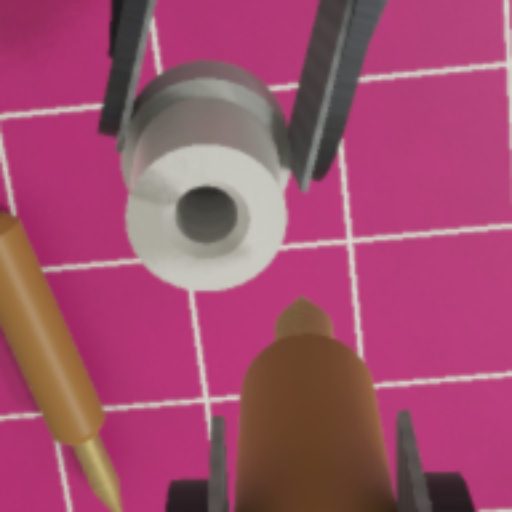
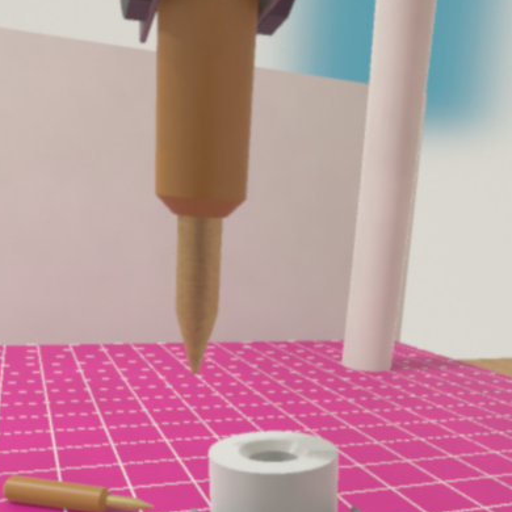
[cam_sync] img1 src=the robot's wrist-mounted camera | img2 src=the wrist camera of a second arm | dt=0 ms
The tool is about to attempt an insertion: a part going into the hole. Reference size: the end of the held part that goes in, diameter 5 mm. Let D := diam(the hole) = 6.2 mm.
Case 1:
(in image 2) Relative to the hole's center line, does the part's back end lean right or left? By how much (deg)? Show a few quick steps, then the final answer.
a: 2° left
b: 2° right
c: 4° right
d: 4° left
Tip at (194, 373)
30 mm back along its center line: (204, 102)
If it were straight, that would be at (184, 107)
The difference has a component of 21.5 px right
At about 9.28 px/mm, that's 21.5 / 9.28 = 2.3 mm
Its back end leans asin(2.3 / 30) = 4° that way, so its tip points left
So: c
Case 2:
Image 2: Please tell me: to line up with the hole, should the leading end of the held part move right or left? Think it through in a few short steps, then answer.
Tip at (194, 373), hole at (273, 450)
Gap along the axis ≈ 9.4 mm
Pushed straight in, it lands at (197, 447)
Its miss has a component of 75.6 px left
Scale that way ≈ 8.14 px/mm
Offset = 75.6 / 8.14 = 9.3 mm
So: Right
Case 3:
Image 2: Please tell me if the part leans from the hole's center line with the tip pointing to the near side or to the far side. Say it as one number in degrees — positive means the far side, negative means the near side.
7
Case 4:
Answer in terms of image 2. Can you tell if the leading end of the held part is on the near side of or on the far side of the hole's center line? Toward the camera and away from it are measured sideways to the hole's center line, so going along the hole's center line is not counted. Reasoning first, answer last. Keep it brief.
Image 2: tip at (194, 373), hole at (273, 450)
Image 1: tip at (301, 299), hole at (206, 219)
Let g be the gap along the axis, d the offset away from image 2's camera, and s the offset to the right in image 2
s ≈ -9.3 mm
In image 2 it looks 9.3 mm out along the axis: 0.95 g + 0.32 d + 0.02 s = 9.3
In image 1 it looks 7.3 mm out along the axis: 0.42 g + 0.89 d - 0.18 s = 7.3
Solving: g = 9.3 mm, d = 1.9 mm
So: Far side
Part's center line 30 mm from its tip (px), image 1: (311, 456)
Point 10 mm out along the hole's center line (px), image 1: (206, 266)
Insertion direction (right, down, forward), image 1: [-0.02, -0.36, 0.93]
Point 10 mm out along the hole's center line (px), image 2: (272, 369)
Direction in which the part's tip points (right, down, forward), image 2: [-0.06, 0.94, 0.32]
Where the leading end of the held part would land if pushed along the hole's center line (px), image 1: (294, 254)
